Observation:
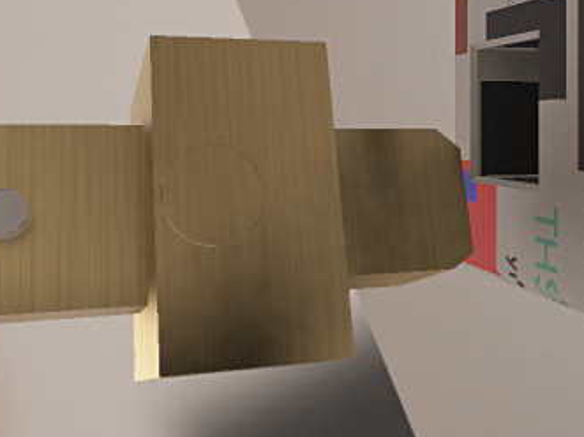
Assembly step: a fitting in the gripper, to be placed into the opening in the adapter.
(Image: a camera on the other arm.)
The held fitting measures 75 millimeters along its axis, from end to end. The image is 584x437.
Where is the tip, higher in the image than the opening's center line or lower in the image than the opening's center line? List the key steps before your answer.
Tip at (444, 210), opening at (501, 112)
Gap along the axis ≈ 7.8 mm
Pushed straight in, it lands at (507, 208)
Its miss has a component of 96.1 px toward the bottom of the picture
Scale that way ≈ 8.58 px/mm
Offset = 96.1 / 8.58 = 11.2 mm
Answer: lower
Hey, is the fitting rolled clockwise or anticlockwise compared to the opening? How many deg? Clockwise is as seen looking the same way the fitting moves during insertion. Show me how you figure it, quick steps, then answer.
Across its tip, its midline runs from (438, 161) to (451, 260)
Matched to the opening, that would run from (445, 159) to (444, 260)
So it's rolled about 17° anticlockwise
Answer: anticlockwise, 17°
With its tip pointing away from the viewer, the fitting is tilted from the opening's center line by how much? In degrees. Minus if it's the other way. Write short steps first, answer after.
If it were straight, the fitting would be seen about 67° from end-on
It's seen about 64° from end-on
Its back end leans 67 - 64 = 3° toward the viewer, so its tip points away from the viewer
Answer: 3
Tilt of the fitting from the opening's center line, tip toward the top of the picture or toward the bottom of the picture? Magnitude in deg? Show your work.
Tip at (444, 210)
30 mm back along its center line: (174, 219)
If it were straight, that would be at (173, 219)
The difference has a component of 0.6 px toward the top of the picture
At about 9.91 px/mm, that's 0.6 / 9.91 = 0.1 mm
Its back end leans asin(0.1 / 30) = 0° that way
Answer: 0°
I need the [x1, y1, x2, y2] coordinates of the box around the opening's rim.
[472, 37, 535, 185]
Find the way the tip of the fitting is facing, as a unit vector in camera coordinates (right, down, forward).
[0.94, 0.00, 0.35]
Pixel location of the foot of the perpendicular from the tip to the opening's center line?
(439, 111)
